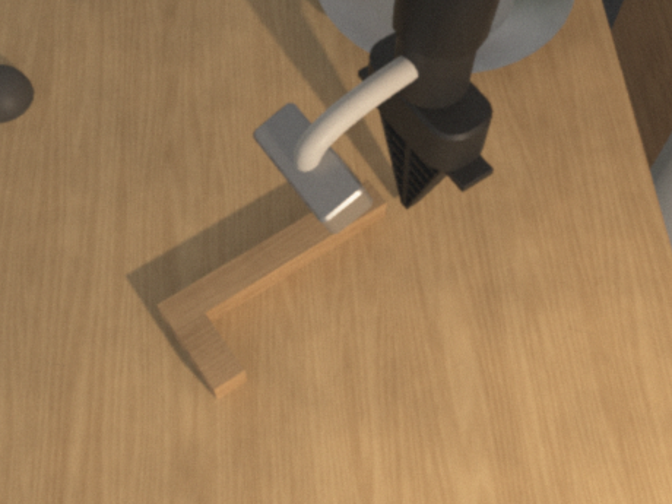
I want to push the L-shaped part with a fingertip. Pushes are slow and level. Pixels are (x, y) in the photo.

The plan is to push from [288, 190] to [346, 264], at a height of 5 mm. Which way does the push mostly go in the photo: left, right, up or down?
down

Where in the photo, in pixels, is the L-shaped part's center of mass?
[262, 279]

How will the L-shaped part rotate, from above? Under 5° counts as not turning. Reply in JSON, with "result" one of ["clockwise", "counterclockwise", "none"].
{"result": "clockwise"}
